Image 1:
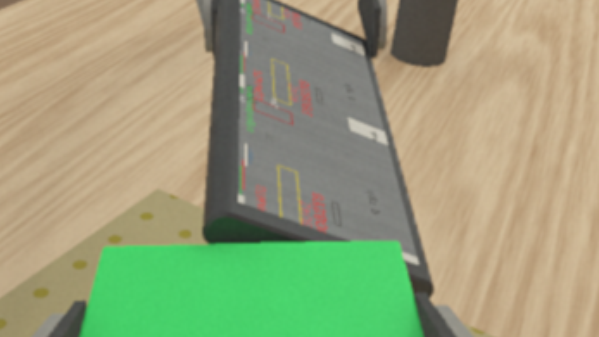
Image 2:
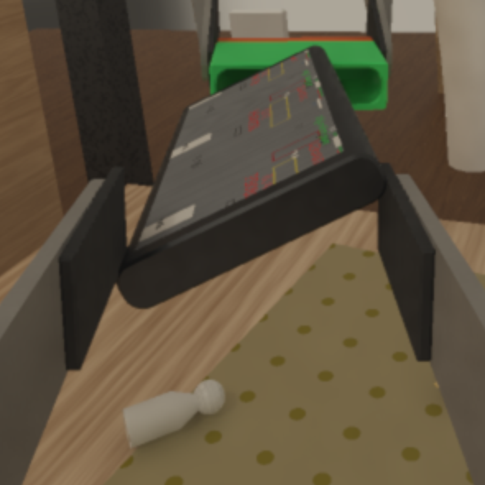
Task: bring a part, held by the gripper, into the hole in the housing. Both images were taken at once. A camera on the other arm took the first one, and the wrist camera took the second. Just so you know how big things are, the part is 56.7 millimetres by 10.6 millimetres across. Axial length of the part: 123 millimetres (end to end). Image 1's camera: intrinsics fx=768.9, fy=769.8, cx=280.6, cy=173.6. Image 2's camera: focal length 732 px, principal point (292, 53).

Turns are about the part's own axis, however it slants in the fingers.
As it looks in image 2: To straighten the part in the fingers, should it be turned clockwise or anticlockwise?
clockwise

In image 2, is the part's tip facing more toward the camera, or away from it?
away
